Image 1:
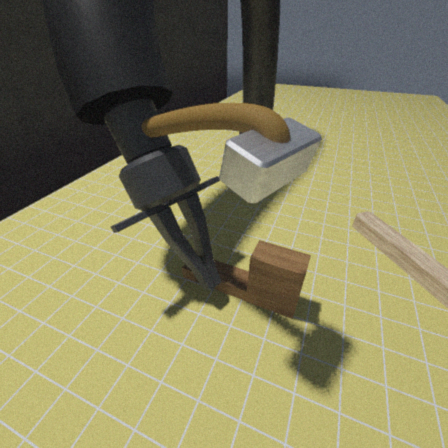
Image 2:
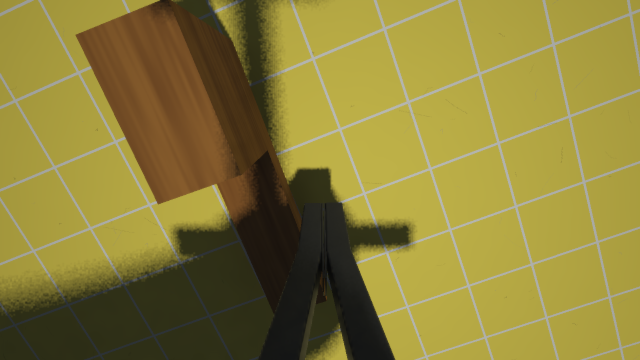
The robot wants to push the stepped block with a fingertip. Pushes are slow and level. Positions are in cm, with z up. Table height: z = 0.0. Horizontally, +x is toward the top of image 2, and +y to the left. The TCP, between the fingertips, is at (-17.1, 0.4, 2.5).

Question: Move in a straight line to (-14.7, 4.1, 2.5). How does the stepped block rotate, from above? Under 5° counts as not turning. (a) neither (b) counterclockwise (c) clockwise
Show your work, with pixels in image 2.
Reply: The push goes from (323, 213) to (227, 152).
In image 2, it goes mostly left.
The center of mass is at (226, 148).
The push's line passes through the center of mass.
Pushing left, through the center of mass, slides it with almost no turn.
Answer: a
